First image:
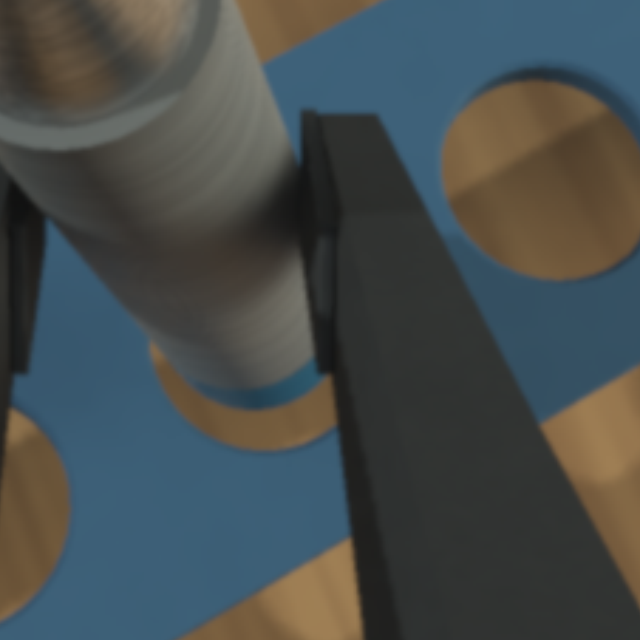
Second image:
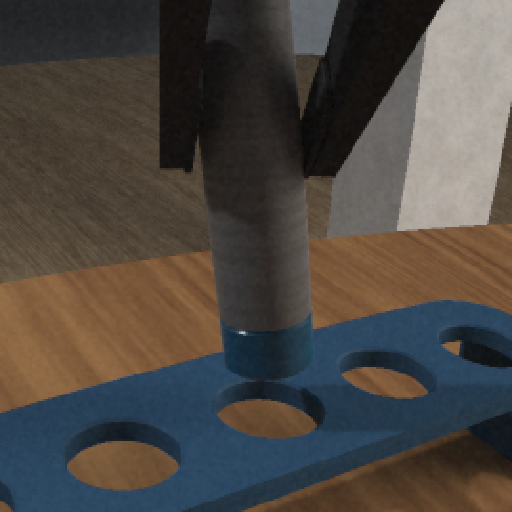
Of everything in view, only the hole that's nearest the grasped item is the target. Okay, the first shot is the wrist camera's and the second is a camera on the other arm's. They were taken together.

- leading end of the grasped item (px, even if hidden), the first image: [255, 314]
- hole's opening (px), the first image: [262, 332]
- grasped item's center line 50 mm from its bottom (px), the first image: [163, 159]
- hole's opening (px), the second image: [268, 406]
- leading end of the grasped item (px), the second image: [269, 360]
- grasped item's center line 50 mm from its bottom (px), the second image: [246, 105]
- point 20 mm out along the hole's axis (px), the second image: [279, 316]
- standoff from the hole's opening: 10.8 mm
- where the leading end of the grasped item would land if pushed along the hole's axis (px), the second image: [263, 407]
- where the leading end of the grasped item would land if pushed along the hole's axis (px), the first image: [251, 338]
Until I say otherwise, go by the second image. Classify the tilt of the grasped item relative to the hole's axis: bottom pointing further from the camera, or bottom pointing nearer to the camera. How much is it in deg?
further, 1 degree
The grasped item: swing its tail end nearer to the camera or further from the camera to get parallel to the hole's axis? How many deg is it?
further, 1 degree
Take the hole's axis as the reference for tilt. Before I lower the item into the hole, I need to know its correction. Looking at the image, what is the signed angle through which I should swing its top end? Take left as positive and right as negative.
-9°
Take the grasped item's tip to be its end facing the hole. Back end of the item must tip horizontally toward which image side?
Right
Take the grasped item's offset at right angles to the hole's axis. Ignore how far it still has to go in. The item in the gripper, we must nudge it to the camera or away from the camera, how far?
Away from the camera, 0.8 mm.
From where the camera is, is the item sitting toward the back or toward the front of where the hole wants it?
front
